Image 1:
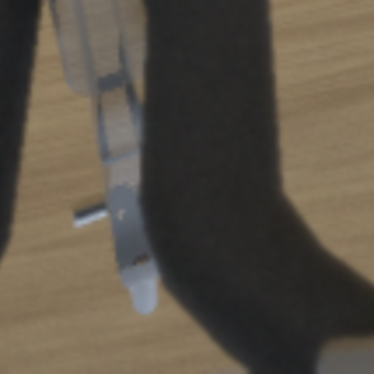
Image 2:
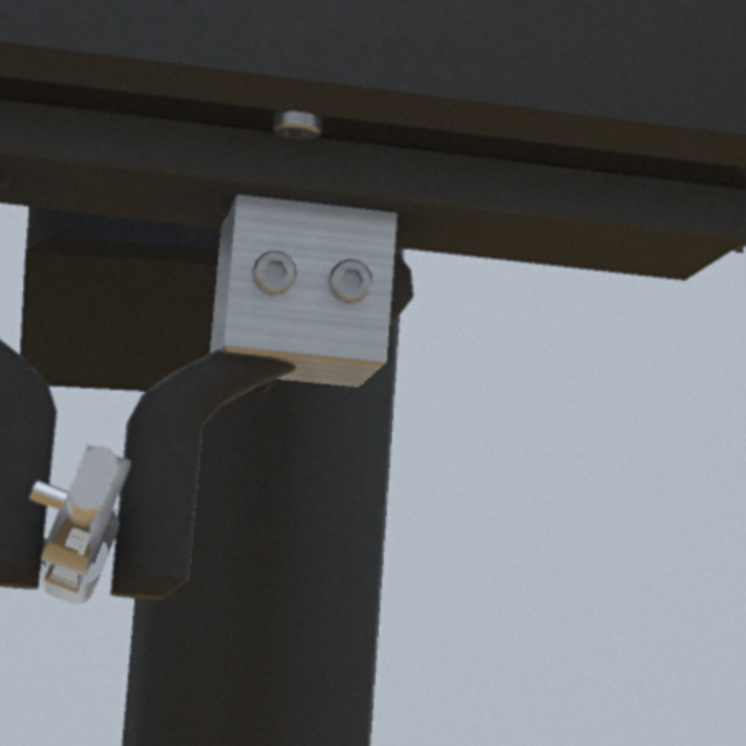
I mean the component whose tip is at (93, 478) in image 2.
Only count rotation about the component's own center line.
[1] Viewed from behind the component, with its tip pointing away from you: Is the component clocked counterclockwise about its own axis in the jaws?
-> yes
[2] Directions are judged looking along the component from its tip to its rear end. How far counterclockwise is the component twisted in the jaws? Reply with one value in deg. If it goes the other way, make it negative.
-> -16
